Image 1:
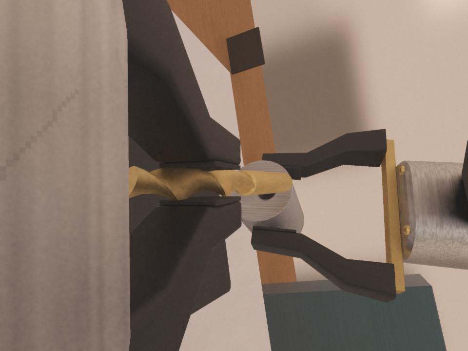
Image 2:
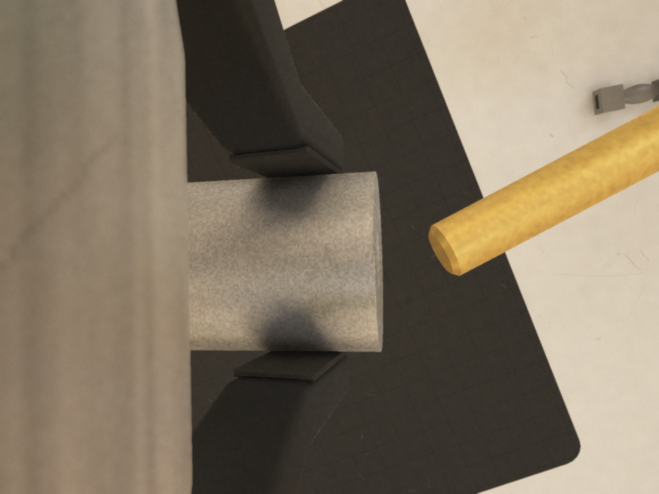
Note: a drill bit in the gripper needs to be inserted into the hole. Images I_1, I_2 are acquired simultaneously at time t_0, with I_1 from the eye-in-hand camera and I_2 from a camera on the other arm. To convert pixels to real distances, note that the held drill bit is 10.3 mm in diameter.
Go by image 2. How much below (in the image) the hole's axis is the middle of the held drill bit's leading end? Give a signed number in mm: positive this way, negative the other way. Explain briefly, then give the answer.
Leading end at [440, 253], hole at [378, 258]
Gap along the axis ≈ 11.7 mm
Pushed straight in, it lands at [375, 255]
Its miss has a component of 3.7 px up in the image
Scale that way ≈ 5.02 px/mm
Offset = 3.7 / 5.02 = 0.7 mm
=> -0.7
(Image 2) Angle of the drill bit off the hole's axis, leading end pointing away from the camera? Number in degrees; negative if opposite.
-8
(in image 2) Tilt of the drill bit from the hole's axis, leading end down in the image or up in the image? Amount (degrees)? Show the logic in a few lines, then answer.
Leading end at [440, 253]
30 mm back along its center line: [588, 174]
If it were straight, that would be at [623, 248]
The difference has a component of 76.3 px up in the image
At about 5.73 px/mm, that's 76.3 / 5.73 = 13.3 mm
Its tail end leans asin(13.3 / 30) = 26° that way, so its leading end points down in the image
=> down, 26°
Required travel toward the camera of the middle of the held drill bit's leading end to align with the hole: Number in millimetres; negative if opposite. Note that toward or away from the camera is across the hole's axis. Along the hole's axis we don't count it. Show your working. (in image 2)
Image 2: leading end at [440, 253], hole at [378, 258]
Image 1: leading end at [283, 182], hole at [265, 190]
Let g be the gap along the axis, d the offset away from image 2's camera, and s the offset downward in image 2
s ≈ -0.7 mm
In image 2 it looks 11.1 mm out along the axis: 1.0 g + 0.04 d = 11.1
In image 1 it looks 10.4 mm across the axis (right is positive): -0.85 d + 0.52 s = 10.4
Solving: g = 11.6 mm, d = -12.7 mm
=> -12.7
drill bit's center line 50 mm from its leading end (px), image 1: [242, 183]
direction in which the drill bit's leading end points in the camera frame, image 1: [0.47, 0.01, 0.88]
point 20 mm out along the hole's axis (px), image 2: [476, 256]
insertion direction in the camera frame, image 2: [-0.99, 0.03, 0.17]
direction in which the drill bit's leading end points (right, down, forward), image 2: [-0.88, 0.47, 0.02]
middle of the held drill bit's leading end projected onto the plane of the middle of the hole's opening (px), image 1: [287, 191]
